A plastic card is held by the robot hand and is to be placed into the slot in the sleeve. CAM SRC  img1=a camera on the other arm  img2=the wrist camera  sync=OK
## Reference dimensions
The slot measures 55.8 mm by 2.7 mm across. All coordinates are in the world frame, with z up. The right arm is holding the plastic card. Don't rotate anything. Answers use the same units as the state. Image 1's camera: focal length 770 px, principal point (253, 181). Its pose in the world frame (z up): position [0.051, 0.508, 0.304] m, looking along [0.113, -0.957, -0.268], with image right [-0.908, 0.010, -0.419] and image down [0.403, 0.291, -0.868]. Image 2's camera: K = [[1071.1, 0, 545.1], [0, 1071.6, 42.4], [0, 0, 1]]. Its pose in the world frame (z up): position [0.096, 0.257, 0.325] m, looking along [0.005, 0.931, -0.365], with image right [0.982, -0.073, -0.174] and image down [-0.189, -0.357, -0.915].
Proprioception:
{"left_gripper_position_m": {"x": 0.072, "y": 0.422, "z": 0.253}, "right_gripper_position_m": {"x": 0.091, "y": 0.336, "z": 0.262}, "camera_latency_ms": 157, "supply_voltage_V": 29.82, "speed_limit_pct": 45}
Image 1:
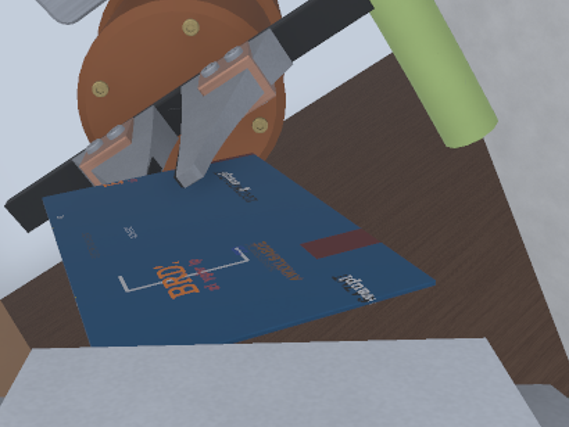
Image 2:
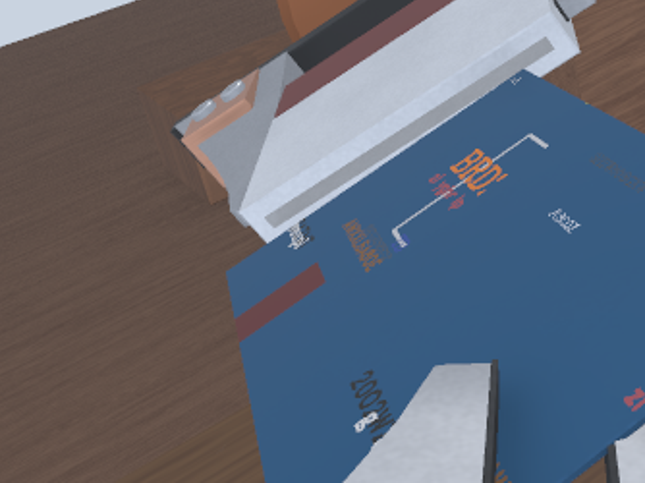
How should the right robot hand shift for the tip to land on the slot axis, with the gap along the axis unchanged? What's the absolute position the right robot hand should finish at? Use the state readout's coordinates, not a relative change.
{"x": 0.095, "y": 0.336, "z": 0.262}
